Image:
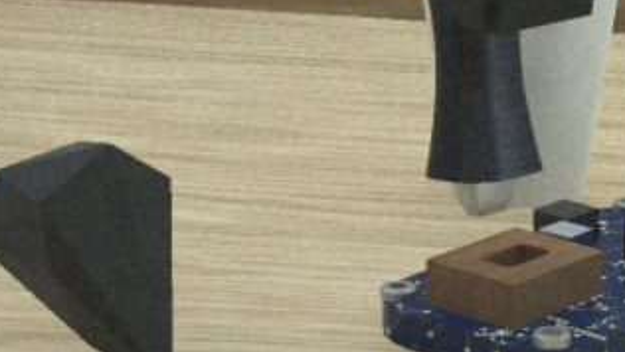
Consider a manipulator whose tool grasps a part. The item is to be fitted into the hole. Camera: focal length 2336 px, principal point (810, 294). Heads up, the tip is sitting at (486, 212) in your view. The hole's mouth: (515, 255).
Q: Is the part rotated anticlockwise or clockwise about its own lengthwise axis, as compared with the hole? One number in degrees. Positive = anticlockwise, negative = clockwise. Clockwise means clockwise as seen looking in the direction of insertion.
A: -2
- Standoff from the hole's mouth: 7.2 mm
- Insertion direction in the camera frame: [-0.06, 0.94, 0.34]

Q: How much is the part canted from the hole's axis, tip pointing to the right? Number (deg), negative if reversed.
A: 4
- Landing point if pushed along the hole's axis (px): (486, 252)

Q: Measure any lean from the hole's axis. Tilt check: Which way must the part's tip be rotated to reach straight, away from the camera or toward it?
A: The tip must be rotated 6° away from the camera.

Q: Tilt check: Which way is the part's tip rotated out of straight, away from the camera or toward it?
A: The tip is rotated 6° toward the camera.

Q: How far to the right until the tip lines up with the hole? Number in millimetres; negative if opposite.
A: 4.9

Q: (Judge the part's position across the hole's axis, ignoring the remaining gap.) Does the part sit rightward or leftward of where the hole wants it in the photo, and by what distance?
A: Leftward, 4.9 mm
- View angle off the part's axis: 78°
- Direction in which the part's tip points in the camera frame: [0.02, 0.97, 0.25]
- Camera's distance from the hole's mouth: 39.7 cm
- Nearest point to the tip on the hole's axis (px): (516, 214)
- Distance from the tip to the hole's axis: 5.0 mm
